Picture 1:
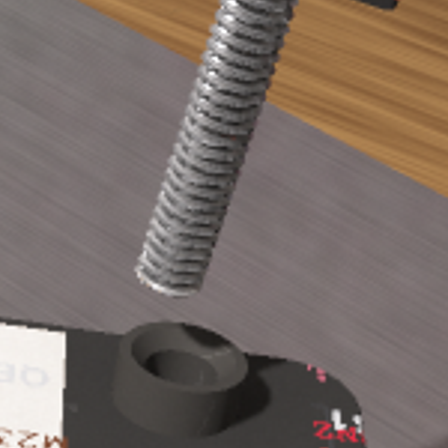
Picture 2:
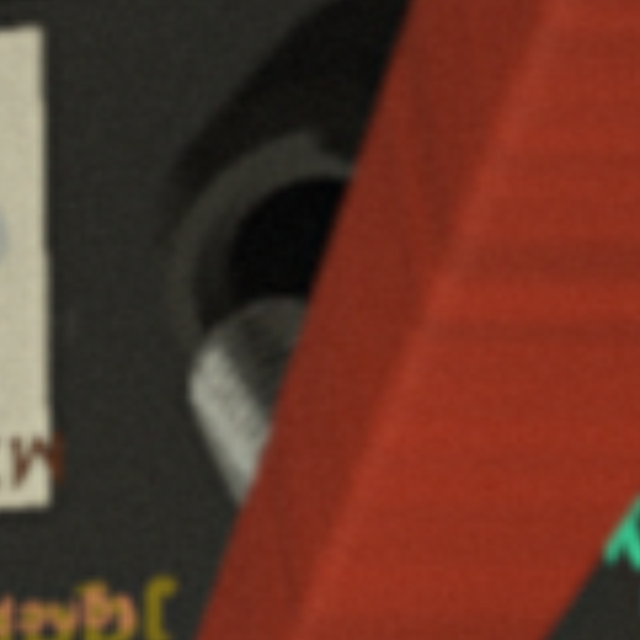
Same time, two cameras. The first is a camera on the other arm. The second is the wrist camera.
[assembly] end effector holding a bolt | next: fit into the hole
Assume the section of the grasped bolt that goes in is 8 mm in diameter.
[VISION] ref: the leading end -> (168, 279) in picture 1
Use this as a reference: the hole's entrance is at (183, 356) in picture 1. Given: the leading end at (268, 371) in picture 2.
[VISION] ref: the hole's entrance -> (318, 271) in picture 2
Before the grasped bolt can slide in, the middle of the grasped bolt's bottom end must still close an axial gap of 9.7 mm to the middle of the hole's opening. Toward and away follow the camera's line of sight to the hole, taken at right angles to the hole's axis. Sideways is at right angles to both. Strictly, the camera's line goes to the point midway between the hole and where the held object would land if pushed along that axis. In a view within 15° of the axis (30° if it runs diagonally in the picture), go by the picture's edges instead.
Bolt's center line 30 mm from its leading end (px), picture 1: (250, 25)
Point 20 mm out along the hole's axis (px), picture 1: (217, 199)
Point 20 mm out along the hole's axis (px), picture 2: (376, 456)
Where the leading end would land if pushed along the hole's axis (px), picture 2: (244, 285)
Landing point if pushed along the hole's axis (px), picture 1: (153, 353)
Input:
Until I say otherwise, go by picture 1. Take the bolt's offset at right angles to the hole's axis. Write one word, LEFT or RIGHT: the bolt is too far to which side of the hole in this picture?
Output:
LEFT
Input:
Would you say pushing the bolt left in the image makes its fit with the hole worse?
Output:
Yes
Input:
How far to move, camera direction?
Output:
0.8 mm away from the camera.
